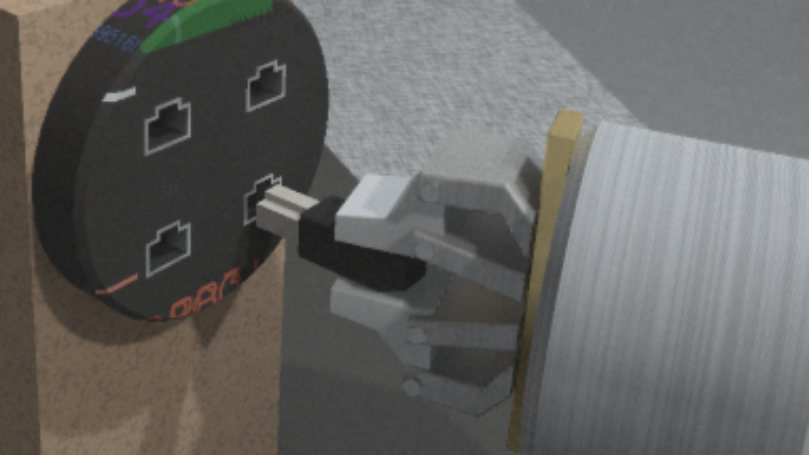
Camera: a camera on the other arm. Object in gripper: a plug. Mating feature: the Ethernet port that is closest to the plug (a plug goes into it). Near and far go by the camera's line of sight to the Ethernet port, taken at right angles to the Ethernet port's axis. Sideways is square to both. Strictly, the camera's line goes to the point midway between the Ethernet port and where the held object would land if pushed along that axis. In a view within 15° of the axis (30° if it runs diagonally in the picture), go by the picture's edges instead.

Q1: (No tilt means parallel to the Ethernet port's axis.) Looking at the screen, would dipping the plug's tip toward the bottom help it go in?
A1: No
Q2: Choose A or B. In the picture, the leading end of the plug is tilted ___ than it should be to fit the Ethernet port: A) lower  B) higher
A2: A
